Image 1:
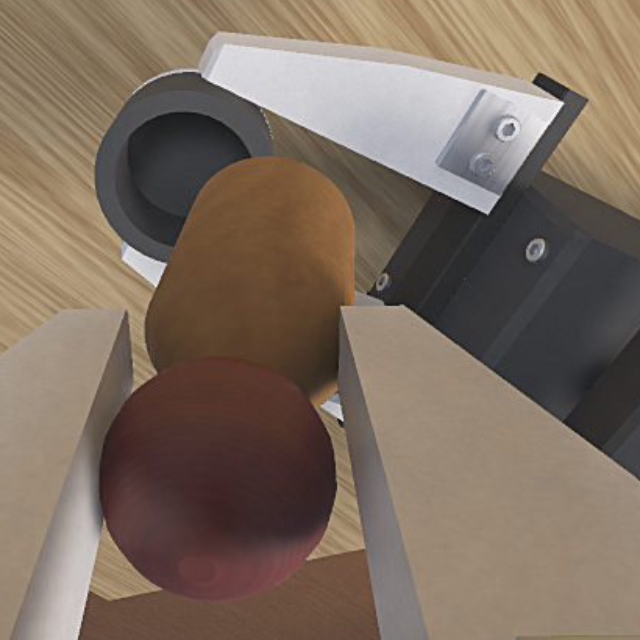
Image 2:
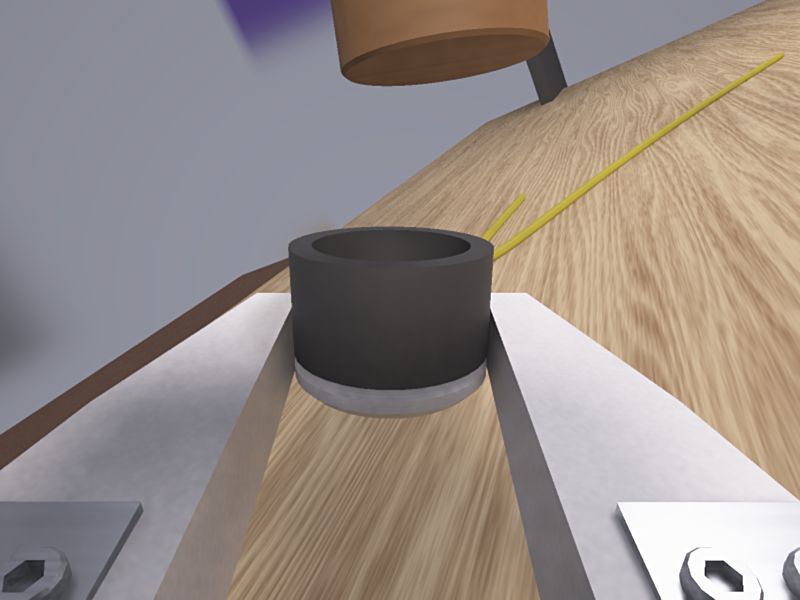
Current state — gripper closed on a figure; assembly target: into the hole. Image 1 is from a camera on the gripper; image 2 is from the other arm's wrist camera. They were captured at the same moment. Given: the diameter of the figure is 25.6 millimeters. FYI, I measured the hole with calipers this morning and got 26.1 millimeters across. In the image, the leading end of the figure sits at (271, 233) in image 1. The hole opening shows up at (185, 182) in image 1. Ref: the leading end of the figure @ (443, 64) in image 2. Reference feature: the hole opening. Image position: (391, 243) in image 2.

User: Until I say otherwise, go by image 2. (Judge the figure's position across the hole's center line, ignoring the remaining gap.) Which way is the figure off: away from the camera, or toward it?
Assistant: toward
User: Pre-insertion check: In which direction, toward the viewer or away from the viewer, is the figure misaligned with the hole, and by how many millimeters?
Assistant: Toward the viewer, 13.4 mm
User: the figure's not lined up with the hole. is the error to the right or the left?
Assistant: to the right
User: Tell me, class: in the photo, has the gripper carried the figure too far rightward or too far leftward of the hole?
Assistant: It has carried it too far rightward.
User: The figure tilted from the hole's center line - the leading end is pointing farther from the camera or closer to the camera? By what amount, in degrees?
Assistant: closer, 4°
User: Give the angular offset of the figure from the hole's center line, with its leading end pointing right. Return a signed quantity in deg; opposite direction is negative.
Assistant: 8
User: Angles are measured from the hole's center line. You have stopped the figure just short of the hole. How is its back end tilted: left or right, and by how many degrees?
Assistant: Left, 8°
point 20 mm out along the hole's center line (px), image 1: (176, 220)
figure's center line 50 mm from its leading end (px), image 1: (222, 455)
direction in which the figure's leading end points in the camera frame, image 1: [0.13, -0.50, 0.85]
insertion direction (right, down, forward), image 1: [0.01, -0.43, 0.90]
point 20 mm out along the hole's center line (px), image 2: (392, 115)
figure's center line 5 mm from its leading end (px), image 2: (438, 21)
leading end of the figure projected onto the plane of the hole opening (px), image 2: (437, 262)
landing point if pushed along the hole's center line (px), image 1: (267, 183)
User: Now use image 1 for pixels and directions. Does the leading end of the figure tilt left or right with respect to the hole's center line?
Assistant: right
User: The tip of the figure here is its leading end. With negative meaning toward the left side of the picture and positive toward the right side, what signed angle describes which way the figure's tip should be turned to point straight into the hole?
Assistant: -7°
